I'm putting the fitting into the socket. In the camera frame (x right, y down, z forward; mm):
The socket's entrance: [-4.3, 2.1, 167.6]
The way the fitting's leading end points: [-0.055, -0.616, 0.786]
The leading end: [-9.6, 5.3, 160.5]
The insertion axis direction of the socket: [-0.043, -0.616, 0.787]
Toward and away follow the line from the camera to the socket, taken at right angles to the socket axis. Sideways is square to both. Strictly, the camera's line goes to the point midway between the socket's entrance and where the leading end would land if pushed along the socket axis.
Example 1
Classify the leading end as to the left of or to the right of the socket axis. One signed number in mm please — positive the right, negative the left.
-5.6

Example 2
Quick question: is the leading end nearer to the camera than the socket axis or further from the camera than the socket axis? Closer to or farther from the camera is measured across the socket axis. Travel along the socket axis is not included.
nearer

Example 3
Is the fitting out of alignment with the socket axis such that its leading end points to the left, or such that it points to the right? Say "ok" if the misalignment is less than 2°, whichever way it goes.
ok
